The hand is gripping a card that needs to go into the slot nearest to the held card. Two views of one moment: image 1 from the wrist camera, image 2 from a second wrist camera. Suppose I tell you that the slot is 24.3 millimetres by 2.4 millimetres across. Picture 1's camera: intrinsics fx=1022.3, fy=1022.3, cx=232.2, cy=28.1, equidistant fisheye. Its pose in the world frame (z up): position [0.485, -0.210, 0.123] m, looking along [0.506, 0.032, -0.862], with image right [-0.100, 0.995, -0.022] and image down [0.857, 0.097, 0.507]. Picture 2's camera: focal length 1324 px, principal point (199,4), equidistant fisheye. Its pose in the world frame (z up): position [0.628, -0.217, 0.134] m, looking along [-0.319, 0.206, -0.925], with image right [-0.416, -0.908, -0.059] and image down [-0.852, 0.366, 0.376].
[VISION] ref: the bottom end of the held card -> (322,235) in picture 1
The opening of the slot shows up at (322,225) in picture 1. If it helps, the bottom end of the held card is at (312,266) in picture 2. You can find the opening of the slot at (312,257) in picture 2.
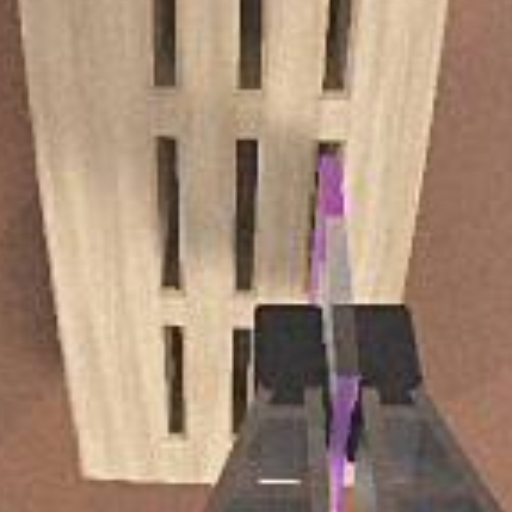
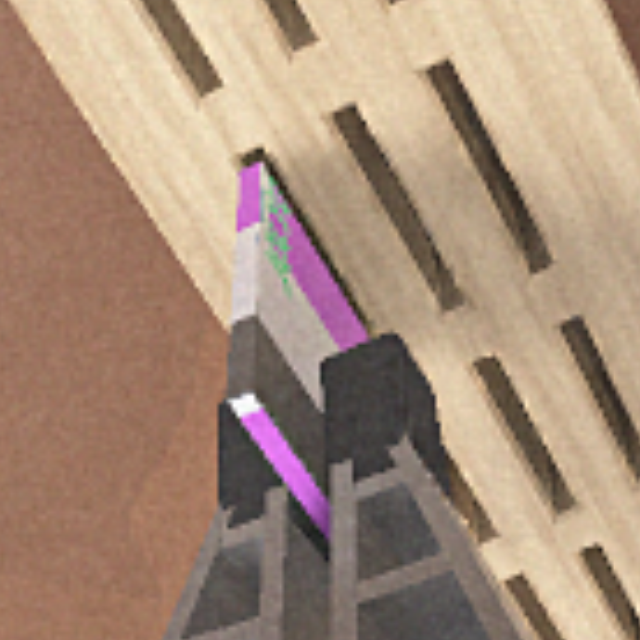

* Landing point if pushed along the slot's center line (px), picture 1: (321,225)
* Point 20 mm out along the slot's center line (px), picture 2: (316,393)
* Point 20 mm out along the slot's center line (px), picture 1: (330,349)
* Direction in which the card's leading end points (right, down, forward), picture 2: [0.06, -0.37, 0.93]
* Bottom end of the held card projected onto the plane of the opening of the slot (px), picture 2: (312,256)
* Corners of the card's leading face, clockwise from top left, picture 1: (320,155), (339,155), (323,305), (307,305)
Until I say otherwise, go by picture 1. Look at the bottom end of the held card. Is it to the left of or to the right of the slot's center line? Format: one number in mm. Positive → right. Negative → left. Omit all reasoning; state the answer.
-0.1
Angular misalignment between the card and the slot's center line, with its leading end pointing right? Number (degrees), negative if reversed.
0
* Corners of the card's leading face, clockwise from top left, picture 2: (239,170), (260,160), (379,354), (360,362)
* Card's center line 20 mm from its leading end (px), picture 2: (316,405)
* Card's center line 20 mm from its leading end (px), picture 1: (330,362)
